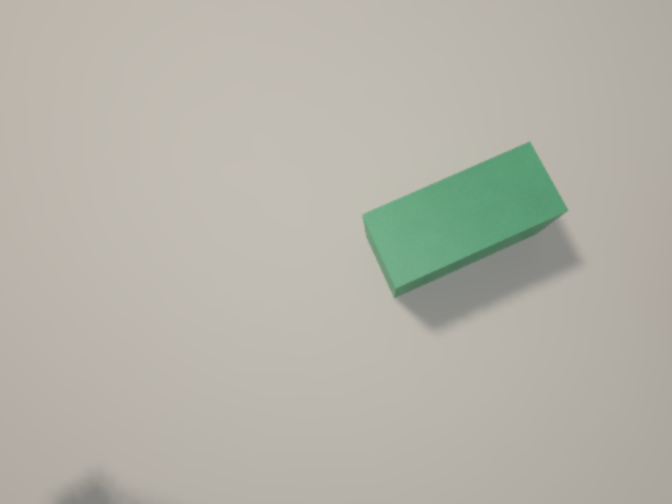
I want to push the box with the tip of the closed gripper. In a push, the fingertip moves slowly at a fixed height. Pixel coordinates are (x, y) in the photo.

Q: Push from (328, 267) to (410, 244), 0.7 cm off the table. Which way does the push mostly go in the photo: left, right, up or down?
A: right

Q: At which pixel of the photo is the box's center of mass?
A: (457, 225)

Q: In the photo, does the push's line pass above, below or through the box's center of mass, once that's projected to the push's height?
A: Through it

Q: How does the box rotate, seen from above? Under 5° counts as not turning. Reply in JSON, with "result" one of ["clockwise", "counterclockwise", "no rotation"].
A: {"result": "no rotation"}
